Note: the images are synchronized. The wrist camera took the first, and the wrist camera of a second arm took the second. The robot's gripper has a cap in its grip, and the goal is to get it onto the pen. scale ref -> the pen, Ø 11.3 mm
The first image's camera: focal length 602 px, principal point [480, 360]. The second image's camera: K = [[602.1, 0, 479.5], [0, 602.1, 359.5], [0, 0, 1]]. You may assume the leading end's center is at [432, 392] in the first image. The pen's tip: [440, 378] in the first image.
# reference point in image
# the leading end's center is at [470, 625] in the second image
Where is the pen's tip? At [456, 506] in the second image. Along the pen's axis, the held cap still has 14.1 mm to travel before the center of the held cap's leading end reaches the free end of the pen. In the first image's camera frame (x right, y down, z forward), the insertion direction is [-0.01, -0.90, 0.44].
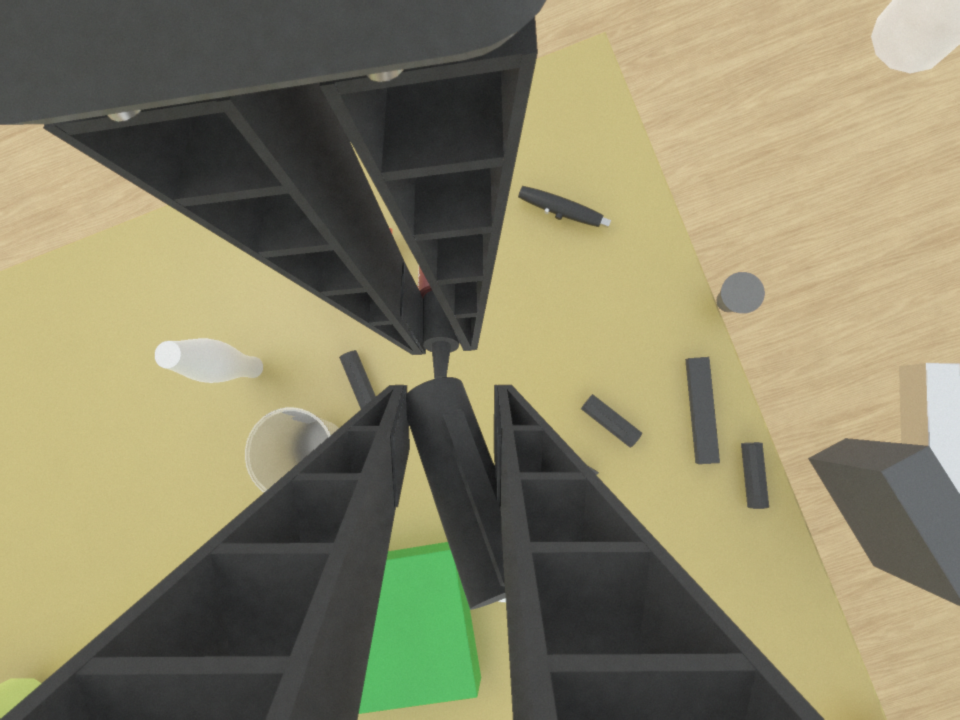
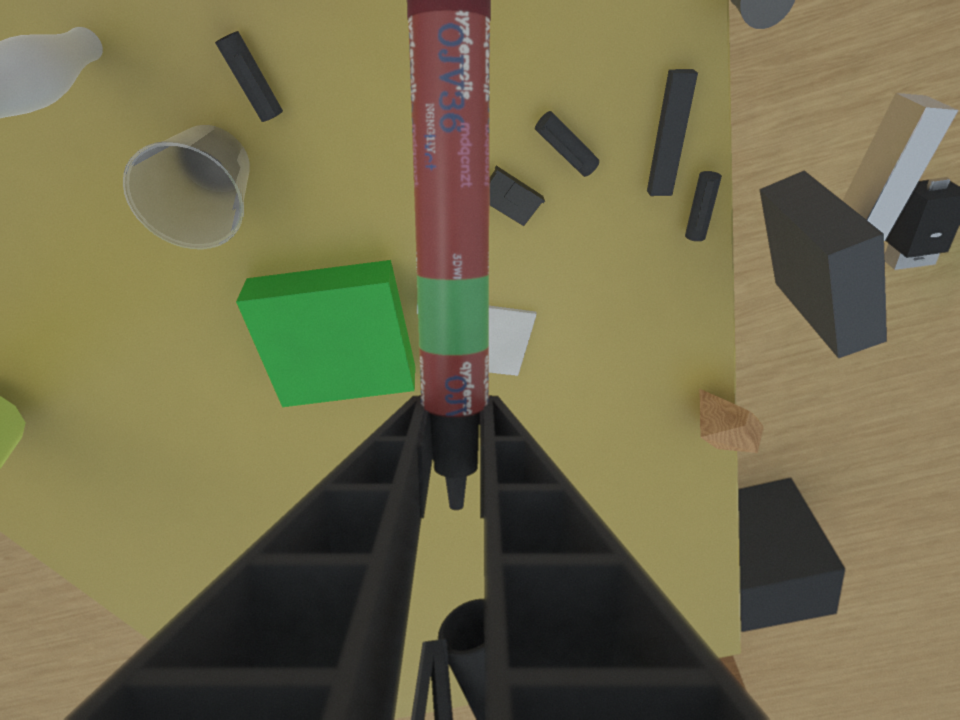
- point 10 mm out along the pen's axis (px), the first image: [439, 412]
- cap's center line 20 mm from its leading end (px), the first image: [460, 472]
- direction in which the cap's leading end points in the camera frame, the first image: [-0.34, -0.84, 0.42]
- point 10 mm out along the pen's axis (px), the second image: [457, 543]
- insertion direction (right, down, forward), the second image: [0.00, -0.95, -0.30]
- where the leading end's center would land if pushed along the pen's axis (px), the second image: [470, 566]
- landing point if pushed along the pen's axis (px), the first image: [433, 339]

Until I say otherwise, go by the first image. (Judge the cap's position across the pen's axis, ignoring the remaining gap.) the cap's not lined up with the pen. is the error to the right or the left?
to the left

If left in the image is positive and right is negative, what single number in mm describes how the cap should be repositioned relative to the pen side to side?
-1.9 mm

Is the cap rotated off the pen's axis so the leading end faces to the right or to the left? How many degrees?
left, 20°

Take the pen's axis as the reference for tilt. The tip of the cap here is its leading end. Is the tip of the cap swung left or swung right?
It's swung left.

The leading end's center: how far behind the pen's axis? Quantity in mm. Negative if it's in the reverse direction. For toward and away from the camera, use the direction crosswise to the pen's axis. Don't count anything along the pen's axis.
-22.7

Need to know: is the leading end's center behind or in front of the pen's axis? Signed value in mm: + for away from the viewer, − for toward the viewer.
-22.7

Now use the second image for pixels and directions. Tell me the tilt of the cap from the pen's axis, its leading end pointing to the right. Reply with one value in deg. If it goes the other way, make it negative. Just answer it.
-20

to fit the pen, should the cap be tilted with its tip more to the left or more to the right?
right
